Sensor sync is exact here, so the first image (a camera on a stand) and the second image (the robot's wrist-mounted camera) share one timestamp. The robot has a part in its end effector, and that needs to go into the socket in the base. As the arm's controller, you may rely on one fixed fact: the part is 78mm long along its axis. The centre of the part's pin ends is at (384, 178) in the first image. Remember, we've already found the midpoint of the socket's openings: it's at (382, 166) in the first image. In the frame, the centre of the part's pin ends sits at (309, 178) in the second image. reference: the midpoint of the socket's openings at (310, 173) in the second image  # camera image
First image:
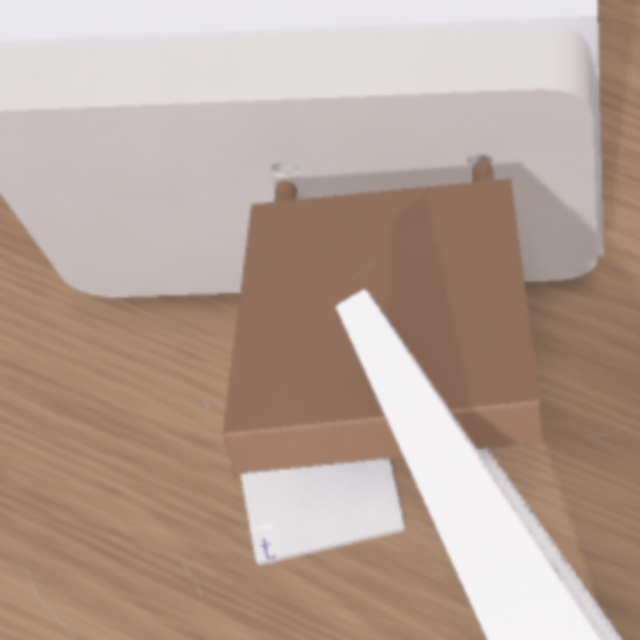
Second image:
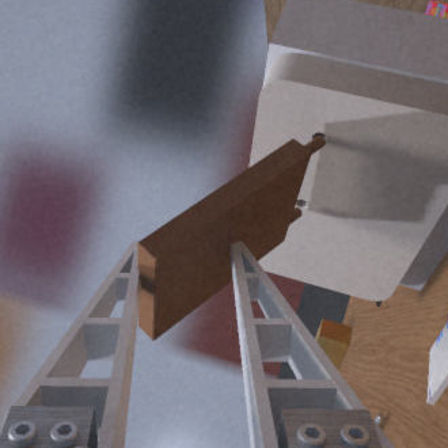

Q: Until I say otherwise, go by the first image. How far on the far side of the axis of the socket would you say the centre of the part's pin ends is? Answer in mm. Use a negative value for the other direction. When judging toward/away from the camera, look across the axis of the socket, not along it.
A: 0.4
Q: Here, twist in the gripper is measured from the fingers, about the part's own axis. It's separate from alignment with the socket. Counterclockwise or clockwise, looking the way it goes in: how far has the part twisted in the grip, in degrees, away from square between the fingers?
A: clockwise, 5.2 degrees
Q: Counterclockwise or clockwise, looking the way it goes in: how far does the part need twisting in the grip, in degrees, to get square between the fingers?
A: counterclockwise, 5.2 degrees
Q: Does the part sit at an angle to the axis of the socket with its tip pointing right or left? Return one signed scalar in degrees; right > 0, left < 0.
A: -0.6
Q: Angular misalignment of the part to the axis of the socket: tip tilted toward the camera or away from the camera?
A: away
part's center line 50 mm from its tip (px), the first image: (385, 331)
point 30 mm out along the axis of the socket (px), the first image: (379, 310)
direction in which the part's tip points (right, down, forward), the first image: [-0.09, -0.65, 0.75]
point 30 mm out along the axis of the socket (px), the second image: (290, 238)
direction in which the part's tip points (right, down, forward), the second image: [0.75, -0.52, 0.41]
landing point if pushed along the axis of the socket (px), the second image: (311, 173)
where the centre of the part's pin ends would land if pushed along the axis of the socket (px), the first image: (384, 167)
